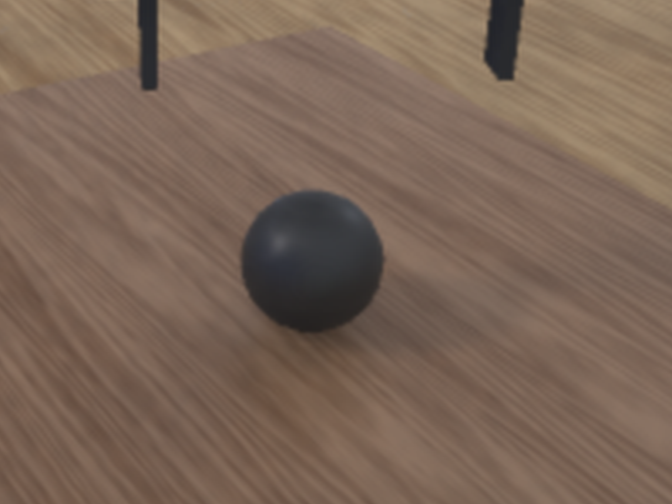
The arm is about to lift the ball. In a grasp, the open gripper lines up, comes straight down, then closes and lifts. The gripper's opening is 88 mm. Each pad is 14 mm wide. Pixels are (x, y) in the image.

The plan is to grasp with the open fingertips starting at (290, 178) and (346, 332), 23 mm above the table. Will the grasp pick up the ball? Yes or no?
Yes
